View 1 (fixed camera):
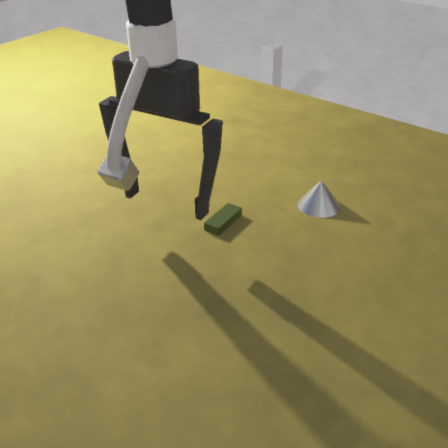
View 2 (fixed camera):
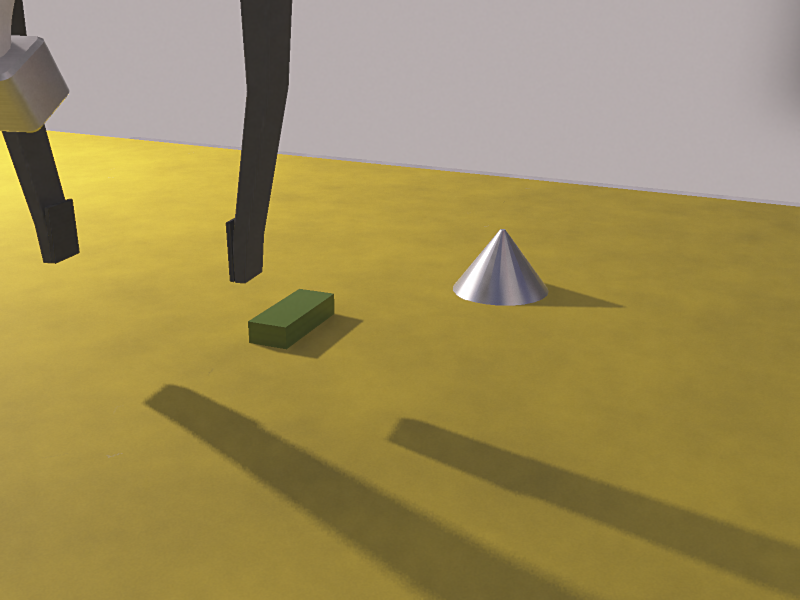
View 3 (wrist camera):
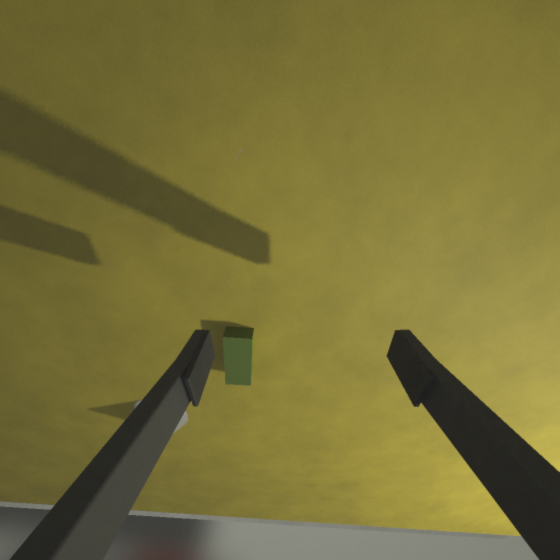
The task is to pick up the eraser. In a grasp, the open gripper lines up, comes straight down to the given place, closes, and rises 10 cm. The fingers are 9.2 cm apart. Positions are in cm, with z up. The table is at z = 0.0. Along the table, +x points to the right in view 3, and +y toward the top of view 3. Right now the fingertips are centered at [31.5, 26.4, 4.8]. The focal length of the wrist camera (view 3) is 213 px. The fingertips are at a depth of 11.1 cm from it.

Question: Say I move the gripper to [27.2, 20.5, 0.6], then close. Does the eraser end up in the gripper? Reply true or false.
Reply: true

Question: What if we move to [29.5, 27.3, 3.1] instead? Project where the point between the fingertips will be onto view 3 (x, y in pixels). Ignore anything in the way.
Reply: [264, 310]

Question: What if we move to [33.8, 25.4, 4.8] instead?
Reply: [343, 357]
